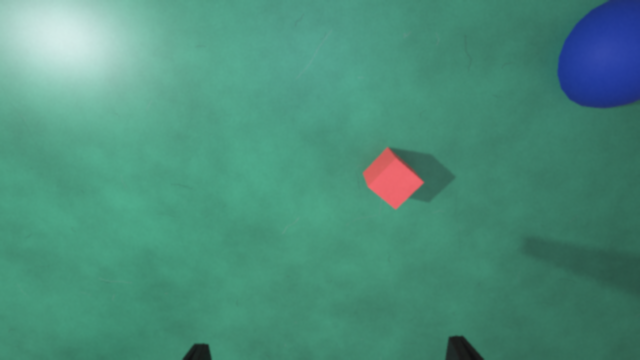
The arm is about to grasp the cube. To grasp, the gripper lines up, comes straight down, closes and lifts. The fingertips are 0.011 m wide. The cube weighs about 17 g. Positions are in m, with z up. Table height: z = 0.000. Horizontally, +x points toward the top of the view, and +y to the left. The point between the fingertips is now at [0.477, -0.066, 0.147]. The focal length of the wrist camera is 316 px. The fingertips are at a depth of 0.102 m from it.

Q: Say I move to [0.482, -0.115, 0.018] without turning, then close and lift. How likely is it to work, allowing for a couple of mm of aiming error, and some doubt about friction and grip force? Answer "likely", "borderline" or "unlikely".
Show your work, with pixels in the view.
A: Open fingertips: [339, 187] and [447, 183]
Their height above the table: 0.018 m
Way in: clear.
The fingers overlap it by 0.009 m from their tips.
Width at the pads: 0.036 m
Once gripped, the pads press on it about 15° from head-on.
Weight: about 17 g
Center of mass: [391, 177], 0.004 m horizontally from the middle of where it's gripped
The pads can hold that.
Answer: likely
